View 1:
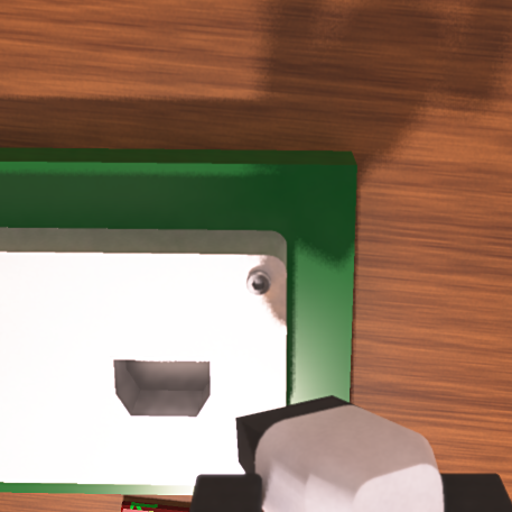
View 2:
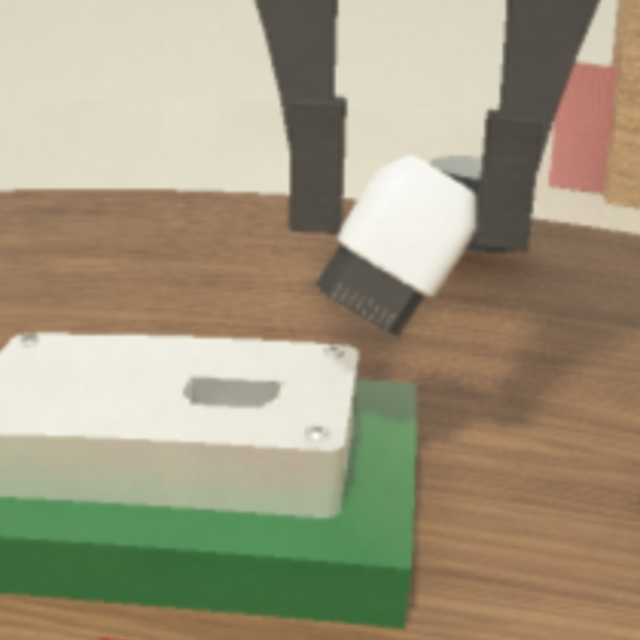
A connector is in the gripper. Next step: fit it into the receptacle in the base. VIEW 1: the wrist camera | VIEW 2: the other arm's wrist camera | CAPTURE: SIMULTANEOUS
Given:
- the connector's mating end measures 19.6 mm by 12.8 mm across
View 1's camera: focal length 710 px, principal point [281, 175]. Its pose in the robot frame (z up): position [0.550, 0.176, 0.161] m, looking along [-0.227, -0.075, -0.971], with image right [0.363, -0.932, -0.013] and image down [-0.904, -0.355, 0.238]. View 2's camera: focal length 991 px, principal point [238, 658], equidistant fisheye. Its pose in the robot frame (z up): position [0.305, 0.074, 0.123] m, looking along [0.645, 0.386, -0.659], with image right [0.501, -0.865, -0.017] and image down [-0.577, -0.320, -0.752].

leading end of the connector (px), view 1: [286, 441]
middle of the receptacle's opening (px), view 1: [162, 388]
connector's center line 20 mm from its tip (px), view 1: [348, 478]
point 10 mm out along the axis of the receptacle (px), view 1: [153, 416]
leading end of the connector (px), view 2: [356, 311]
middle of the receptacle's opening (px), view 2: [231, 392]
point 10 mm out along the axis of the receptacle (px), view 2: [230, 349]
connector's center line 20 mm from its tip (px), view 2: [408, 228]
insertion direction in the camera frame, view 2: [0.02, 0.75, 0.66]
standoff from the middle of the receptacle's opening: 19.6 mm
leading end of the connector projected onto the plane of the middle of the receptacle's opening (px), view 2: [353, 397]
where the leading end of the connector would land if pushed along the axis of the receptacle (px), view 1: [287, 383]
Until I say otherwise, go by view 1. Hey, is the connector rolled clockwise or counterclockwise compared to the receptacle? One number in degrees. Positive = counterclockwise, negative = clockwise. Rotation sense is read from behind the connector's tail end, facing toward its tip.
0
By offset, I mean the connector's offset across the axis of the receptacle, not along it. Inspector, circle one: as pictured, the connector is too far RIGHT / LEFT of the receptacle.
Right
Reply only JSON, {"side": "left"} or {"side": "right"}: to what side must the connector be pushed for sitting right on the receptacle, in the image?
{"side": "left"}
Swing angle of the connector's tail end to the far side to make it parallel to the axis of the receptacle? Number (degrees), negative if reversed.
22
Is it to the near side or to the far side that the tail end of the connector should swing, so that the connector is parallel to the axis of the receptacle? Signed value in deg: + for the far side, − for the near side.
22
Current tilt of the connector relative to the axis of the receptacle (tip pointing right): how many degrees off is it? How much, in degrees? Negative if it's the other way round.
-25
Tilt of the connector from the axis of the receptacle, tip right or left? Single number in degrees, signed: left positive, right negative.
25
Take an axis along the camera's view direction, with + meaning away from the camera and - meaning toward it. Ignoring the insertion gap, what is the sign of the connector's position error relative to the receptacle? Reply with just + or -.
-
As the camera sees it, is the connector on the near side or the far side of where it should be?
the near side
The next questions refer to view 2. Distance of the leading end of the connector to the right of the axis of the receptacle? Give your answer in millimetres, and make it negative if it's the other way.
25.6
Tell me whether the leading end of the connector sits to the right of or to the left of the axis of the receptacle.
right
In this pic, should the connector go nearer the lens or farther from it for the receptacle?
Farther
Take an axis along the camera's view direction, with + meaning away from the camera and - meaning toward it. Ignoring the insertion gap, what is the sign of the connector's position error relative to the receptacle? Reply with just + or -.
-
